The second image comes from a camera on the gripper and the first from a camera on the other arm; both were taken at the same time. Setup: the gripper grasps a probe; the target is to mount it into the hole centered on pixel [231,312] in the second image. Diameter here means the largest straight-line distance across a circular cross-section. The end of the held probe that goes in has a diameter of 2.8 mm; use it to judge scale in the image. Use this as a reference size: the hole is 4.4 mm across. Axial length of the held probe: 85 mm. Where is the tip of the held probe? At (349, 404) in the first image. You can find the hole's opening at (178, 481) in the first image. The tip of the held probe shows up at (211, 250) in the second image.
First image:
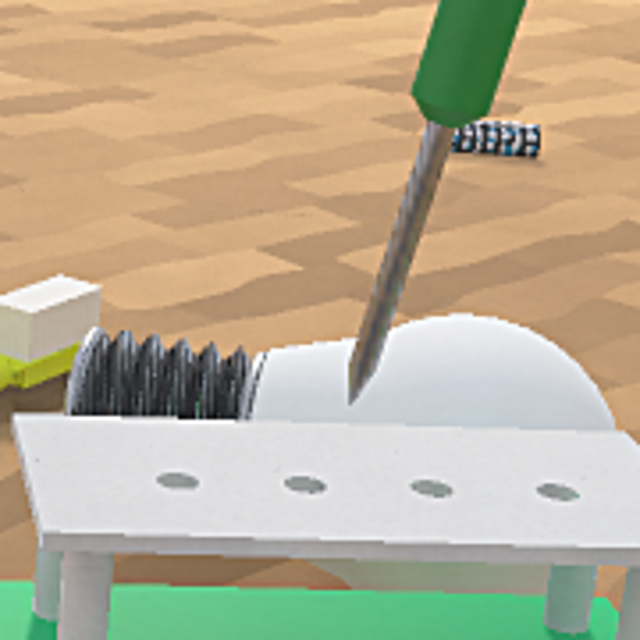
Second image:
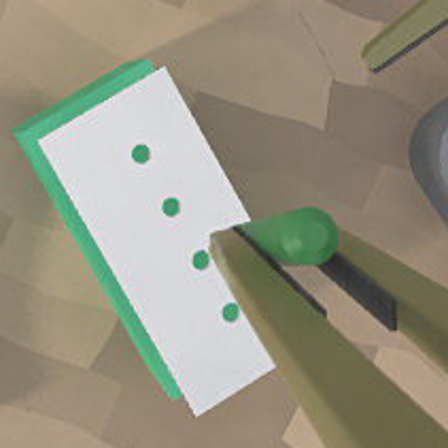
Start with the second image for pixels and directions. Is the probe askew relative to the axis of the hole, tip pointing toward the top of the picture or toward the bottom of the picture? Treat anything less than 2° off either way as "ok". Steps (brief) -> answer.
Tip at (211, 250)
50 mm back along its center line: (260, 243)
If it were straight, that would be at (287, 294)
The difference has a component of 50.7 px toward the top of the picture
At about 6.21 px/mm, that's 50.7 / 6.21 = 8.2 mm
Its back end leans asin(8.2 / 50) = 9° that way, so its tip points toward the bottom of the picture
Answer: down
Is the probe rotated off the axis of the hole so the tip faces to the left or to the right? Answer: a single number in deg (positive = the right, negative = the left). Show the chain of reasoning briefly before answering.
Tip at (211, 250)
50 mm back along its center line: (260, 243)
If it were straight, that would be at (287, 294)
The difference has a component of 25.6 px to the left
At about 5.98 px/mm, that's 25.6 / 5.98 = 4.3 mm
Its back end leans asin(4.3 / 50) = 5° that way, so its tip points to the right
Answer: 5
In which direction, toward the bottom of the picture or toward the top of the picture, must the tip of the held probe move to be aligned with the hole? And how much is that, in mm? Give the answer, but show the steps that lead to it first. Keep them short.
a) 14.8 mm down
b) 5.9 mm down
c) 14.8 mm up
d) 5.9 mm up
Tip at (211, 250), hole at (231, 312)
Gap along the axis ≈ 9.4 mm
Pushed straight in, it lands at (200, 244)
Its miss has a component of 69.3 px toward the top of the picture
Scale that way ≈ 4.68 px/mm
Offset = 69.3 / 4.68 = 14.8 mm
Answer: a
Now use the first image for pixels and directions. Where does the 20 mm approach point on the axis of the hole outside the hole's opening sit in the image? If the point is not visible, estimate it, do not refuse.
(197, 294)
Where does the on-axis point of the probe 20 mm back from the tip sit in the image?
(411, 218)
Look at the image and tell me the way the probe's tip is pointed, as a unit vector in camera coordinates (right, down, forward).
[-0.24, 0.92, 0.32]
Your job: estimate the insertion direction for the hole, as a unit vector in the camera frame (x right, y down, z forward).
[-0.06, 0.94, 0.34]
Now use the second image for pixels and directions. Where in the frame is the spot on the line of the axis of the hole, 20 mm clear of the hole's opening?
(258, 332)
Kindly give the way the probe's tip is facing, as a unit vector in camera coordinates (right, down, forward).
[-0.06, 0.15, 0.99]
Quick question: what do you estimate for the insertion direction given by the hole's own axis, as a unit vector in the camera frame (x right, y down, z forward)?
[-0.14, -0.01, 0.99]
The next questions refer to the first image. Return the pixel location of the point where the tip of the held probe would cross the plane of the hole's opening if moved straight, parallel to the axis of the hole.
(339, 491)
